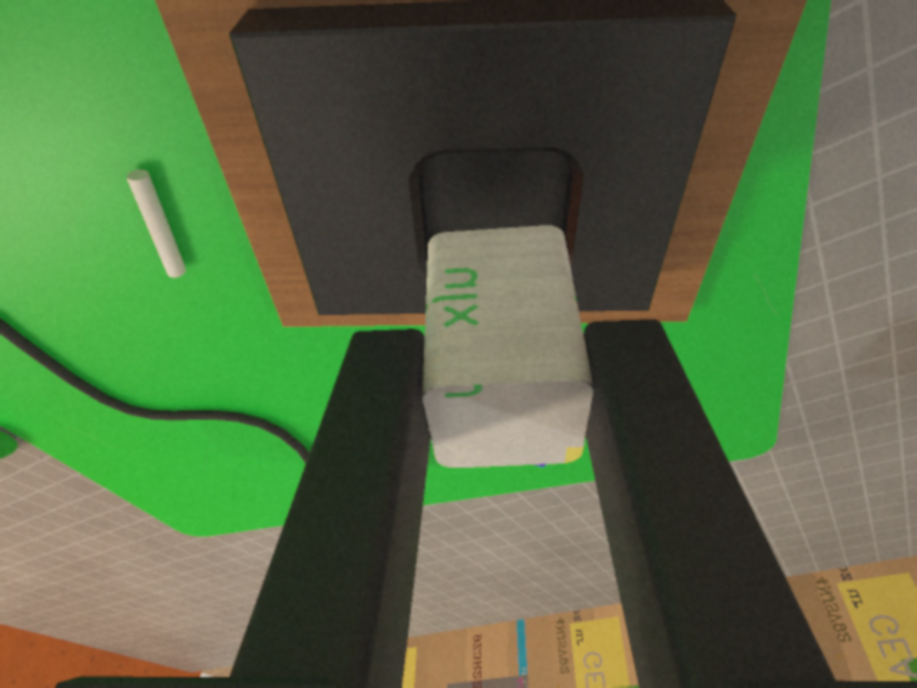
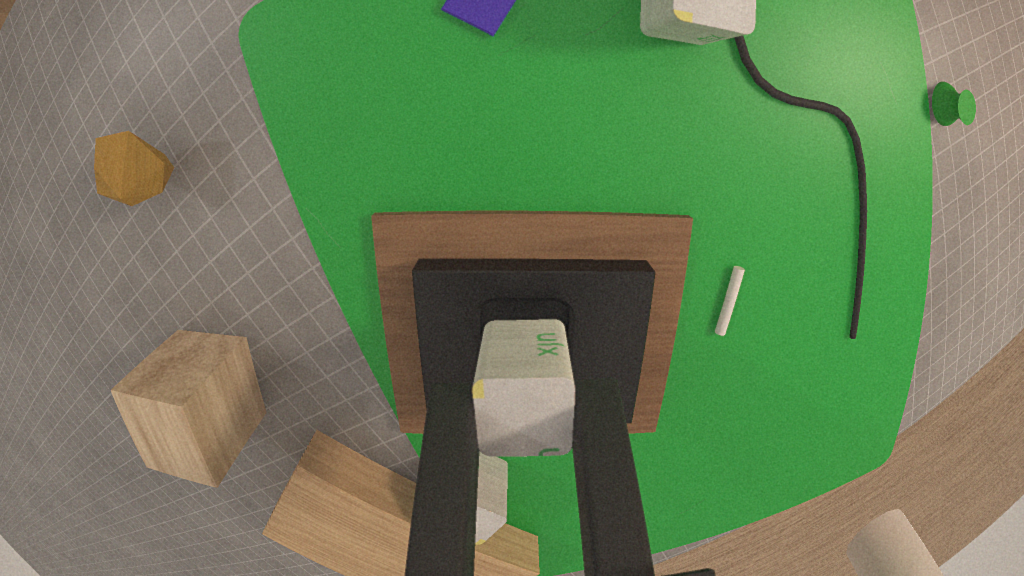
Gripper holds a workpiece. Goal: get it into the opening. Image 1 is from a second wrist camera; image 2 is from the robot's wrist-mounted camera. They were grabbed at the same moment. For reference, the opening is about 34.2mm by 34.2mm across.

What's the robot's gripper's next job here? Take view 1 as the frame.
Swing the workpiece's tail end 2.8° to the near side, pivoting on its leading end. Roll it 2.3° clockwise, as seen from its tail end. Shift the workpiece 3.5 mm to the near side. Then guide it straight in.
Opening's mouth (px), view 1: [495, 224]
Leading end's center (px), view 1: [497, 278]
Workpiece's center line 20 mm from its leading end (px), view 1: [502, 349]
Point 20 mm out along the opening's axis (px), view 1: [497, 281]
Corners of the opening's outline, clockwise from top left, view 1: [415, 159], [577, 155], [561, 278], [427, 280]
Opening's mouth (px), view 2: [524, 342]
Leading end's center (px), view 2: [525, 355]
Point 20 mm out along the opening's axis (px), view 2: [525, 371]
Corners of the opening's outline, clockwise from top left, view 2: [479, 302], [571, 303], [565, 379], [481, 378]
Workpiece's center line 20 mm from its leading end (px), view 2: [524, 386]
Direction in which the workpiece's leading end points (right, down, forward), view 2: [0.03, -0.35, 0.94]
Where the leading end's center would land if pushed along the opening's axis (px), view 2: [524, 334]
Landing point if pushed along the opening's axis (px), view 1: [495, 236]

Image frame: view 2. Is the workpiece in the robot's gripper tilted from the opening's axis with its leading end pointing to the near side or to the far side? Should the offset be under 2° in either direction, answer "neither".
Far side
